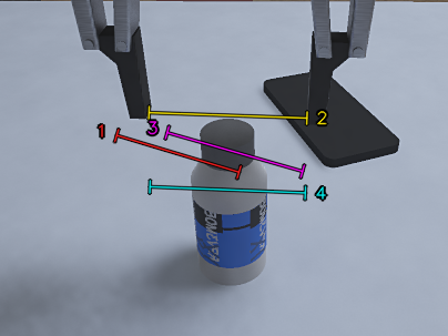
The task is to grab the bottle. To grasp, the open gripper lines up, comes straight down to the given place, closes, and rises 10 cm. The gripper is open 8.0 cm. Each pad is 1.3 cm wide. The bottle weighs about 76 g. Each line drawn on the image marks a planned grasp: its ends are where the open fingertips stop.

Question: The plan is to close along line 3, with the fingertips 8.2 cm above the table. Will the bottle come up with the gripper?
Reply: Yes
